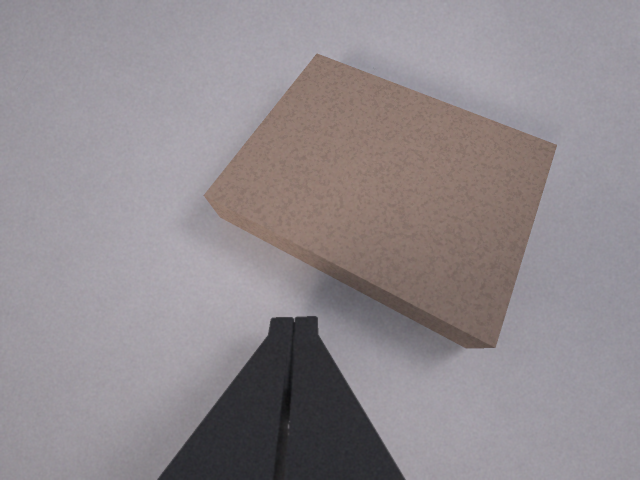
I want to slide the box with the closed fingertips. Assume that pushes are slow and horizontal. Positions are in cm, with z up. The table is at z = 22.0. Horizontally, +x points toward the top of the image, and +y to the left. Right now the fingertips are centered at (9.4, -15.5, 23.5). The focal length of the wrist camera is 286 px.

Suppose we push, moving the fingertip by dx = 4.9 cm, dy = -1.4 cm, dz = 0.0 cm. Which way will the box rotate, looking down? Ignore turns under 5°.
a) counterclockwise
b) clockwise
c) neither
b

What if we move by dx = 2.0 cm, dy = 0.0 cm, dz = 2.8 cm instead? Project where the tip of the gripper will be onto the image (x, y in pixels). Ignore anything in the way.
(290, 264)

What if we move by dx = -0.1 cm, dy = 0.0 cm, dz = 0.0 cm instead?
(295, 333)

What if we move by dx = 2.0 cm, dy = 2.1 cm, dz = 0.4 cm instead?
(245, 280)
